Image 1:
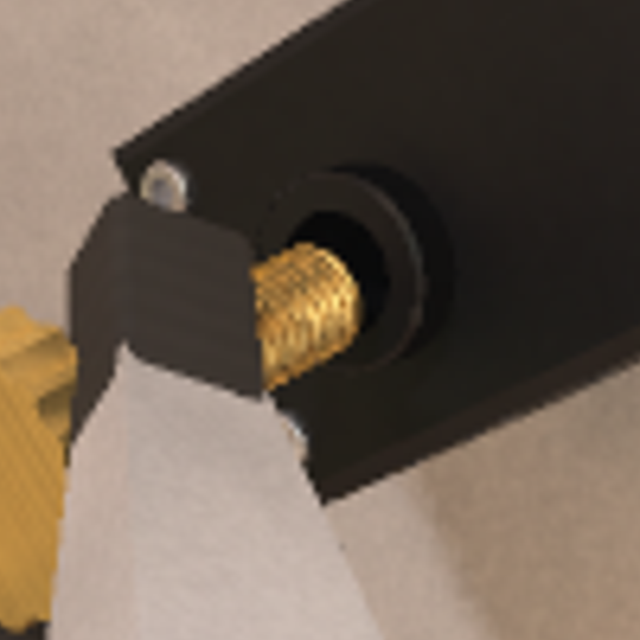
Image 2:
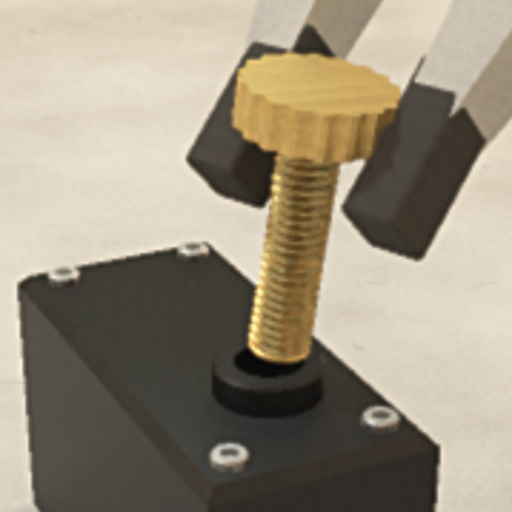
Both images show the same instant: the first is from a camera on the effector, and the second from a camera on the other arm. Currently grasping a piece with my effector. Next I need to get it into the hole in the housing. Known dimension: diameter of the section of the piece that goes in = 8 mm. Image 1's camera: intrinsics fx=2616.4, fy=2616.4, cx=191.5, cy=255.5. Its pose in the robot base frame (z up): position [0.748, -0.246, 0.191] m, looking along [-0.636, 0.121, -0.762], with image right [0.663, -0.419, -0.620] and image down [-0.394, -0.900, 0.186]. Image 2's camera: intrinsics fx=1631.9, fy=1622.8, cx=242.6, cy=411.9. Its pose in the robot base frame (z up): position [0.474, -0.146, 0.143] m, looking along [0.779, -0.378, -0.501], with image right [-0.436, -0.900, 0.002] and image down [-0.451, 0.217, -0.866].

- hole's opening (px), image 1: (335, 274)
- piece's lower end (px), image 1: (318, 297)
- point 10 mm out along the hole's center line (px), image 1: (249, 302)
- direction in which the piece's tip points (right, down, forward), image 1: [0.63, -0.30, 0.71]
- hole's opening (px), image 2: (268, 360)
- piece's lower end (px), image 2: (278, 347)
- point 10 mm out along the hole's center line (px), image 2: (269, 290)
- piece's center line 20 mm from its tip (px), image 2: (301, 205)
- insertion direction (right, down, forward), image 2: [0.00, 0.87, 0.50]
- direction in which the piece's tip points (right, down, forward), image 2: [-0.13, 0.84, 0.53]
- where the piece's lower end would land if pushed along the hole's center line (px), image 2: (278, 361)
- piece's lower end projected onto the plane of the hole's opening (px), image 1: (335, 291)

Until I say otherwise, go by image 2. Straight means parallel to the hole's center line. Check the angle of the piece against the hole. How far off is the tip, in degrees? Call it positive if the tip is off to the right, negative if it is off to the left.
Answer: -7°

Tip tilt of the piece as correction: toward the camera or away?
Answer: As correction, the tip should be tilted 2° toward the camera.

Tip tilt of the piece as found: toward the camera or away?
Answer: As found, the tip is tilted 2° away from the camera.

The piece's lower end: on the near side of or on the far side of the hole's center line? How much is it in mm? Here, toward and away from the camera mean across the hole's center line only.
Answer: 0 mm

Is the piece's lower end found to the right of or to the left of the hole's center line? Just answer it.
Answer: right

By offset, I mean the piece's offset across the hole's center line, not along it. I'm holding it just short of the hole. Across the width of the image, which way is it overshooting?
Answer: To the right.

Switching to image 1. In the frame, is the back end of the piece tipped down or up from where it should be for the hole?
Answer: down

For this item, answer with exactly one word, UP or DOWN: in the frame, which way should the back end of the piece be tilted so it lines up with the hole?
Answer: UP
